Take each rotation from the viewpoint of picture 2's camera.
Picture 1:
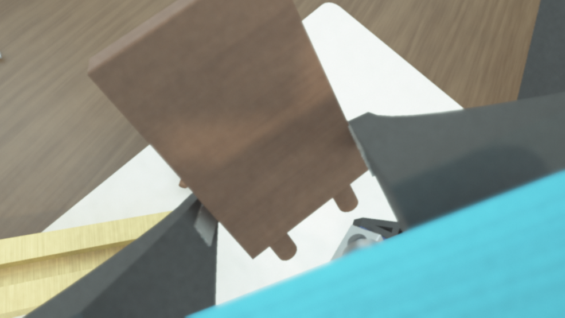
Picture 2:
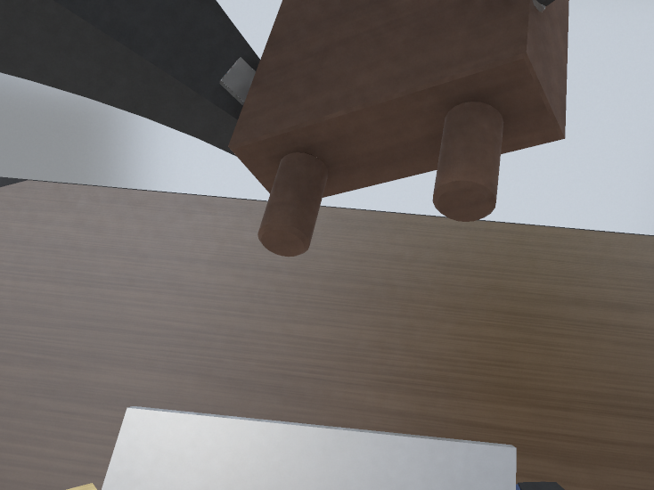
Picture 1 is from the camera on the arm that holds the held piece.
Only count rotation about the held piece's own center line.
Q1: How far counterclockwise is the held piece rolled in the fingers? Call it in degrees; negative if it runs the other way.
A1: -21
